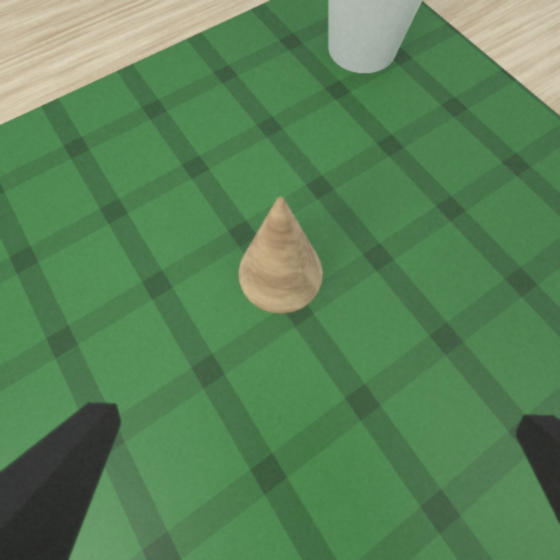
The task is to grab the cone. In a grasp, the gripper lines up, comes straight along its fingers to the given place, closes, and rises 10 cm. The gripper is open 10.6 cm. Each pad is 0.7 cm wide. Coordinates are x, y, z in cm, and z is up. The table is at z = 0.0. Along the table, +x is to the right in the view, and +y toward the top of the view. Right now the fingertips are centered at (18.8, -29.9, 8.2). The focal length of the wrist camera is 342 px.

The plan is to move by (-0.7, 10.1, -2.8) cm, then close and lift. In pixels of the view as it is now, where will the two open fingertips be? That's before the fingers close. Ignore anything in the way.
(166, 163) and (408, 168)

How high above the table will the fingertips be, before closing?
5.5 cm

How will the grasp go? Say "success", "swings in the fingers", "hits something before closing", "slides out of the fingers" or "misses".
success
